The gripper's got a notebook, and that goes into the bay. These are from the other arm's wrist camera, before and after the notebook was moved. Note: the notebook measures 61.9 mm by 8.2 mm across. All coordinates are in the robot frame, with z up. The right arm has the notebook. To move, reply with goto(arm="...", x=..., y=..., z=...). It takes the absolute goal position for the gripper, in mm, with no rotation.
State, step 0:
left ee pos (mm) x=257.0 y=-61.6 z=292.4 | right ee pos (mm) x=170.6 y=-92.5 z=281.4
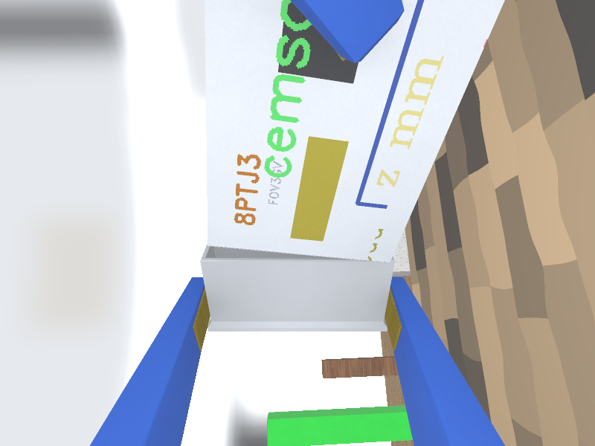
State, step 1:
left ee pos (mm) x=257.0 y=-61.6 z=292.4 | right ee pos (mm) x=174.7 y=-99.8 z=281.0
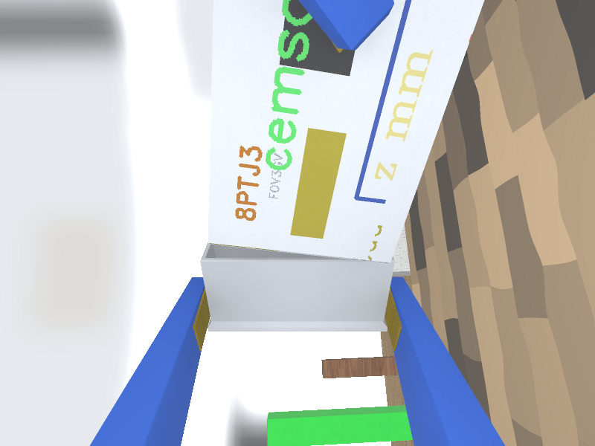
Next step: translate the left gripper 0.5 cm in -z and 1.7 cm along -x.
goto(arm="left", x=240.0, y=-61.6, z=287.4)
